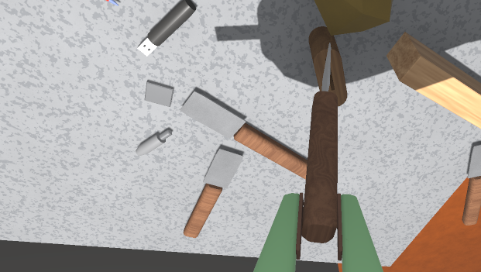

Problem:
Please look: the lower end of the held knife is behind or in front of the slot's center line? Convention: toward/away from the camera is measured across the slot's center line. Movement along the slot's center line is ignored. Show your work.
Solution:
Tip at (326, 59), slot at (330, 74)
Gap along the axis ≈ 5.1 mm
Pushed straight in, it lands at (325, 55)
Its miss has a component of 19.7 px toward the viewer
Scale that way ≈ 1.31 px/mm
Offset = 19.7 / 1.31 = 15.0 mm
=> in front

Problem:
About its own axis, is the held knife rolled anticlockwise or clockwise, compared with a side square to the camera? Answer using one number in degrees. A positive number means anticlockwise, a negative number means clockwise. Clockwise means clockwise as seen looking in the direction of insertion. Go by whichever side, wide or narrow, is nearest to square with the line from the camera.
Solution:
-7

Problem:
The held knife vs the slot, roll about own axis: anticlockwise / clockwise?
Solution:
clockwise

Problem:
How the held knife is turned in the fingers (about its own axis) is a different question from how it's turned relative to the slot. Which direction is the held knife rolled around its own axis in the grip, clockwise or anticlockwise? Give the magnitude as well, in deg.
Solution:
clockwise, 8 deg

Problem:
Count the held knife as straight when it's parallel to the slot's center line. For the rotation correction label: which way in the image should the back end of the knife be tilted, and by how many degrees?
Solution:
Right, 9°
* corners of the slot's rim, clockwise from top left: (324, 58), (328, 57), (334, 89), (331, 90)
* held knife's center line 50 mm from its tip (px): (324, 103)
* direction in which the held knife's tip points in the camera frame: [0.05, -0.74, 0.67]
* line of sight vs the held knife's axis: 29 deg
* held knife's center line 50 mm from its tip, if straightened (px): (338, 101)
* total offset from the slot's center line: 15.0 mm
